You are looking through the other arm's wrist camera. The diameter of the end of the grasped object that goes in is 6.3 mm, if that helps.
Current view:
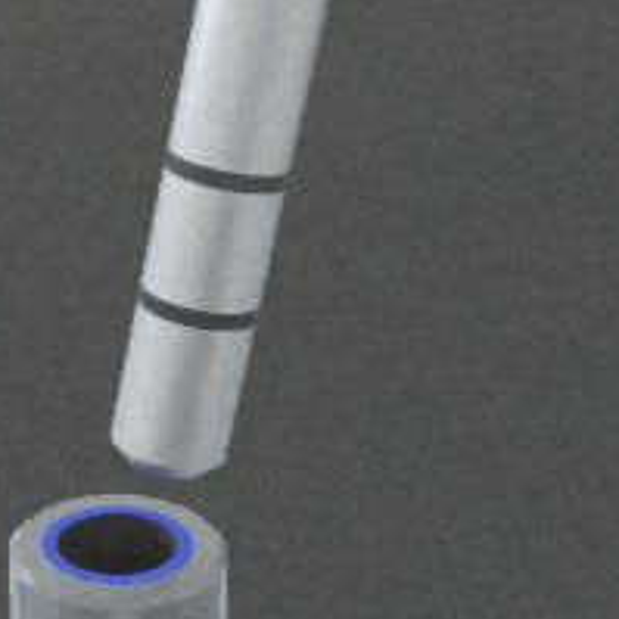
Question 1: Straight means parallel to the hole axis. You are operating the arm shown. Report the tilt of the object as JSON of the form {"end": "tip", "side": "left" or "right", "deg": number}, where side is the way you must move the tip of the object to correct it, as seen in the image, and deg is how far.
{"end": "tip", "side": "right", "deg": 11.0}
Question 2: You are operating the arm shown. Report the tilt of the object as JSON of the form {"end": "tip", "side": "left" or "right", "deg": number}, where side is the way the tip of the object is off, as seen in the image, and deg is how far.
{"end": "tip", "side": "left", "deg": 11.0}
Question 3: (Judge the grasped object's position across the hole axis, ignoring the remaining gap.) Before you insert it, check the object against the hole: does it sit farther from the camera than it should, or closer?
Farther
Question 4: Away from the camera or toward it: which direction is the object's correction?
Toward the camera.
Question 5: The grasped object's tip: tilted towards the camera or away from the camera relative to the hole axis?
towards
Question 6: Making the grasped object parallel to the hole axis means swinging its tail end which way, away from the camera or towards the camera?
towards
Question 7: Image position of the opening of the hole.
x=117, y=543
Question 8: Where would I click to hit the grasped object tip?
x=164, y=460
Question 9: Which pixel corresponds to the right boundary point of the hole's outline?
x=178, y=544
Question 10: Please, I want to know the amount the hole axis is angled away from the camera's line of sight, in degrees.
59.3°
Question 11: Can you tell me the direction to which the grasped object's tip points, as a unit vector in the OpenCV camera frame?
[-0.14, 0.93, 0.34]
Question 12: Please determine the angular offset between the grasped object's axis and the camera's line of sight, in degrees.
66.6°
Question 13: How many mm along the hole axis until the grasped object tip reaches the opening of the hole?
4.1 mm
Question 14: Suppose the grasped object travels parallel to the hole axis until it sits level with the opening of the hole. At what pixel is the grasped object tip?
x=164, y=524
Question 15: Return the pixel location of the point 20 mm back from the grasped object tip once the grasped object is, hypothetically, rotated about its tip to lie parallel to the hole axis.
x=164, y=112
